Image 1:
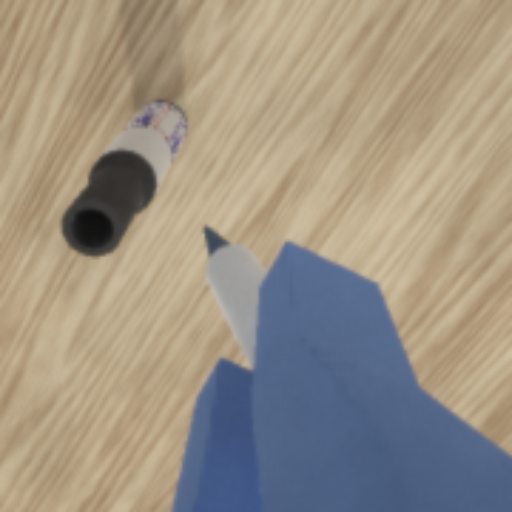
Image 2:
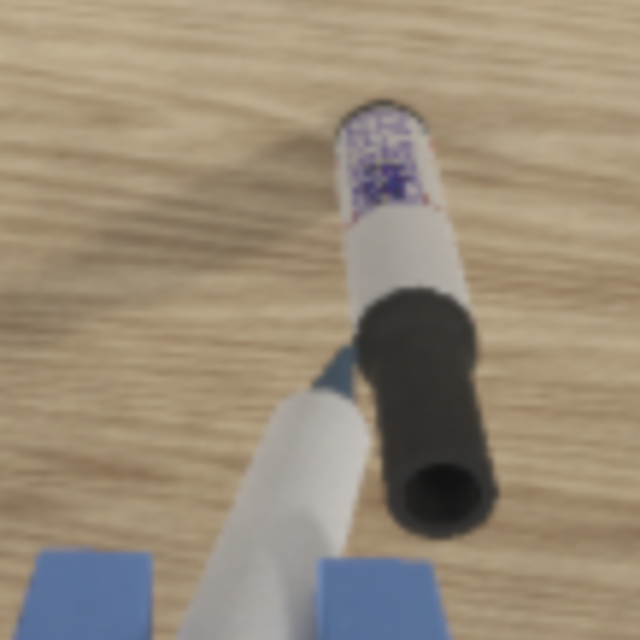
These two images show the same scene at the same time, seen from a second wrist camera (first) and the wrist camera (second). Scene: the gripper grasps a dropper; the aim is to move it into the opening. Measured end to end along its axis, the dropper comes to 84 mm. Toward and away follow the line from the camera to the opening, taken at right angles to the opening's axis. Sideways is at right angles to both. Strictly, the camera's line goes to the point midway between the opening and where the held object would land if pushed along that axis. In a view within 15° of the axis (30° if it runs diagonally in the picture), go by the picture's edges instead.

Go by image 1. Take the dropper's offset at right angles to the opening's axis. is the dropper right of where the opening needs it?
yes
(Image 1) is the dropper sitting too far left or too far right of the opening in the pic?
too far right
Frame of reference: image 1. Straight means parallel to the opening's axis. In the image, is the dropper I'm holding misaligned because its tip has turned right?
No
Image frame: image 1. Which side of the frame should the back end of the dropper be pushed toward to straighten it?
Left
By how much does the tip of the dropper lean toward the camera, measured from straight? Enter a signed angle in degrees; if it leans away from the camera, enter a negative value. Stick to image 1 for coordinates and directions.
-11°
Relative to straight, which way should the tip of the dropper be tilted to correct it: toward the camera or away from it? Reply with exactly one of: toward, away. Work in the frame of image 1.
toward
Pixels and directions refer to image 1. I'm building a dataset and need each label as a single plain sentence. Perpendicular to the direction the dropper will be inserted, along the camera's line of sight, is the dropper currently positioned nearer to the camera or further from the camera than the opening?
It is positioned nearer to the camera.
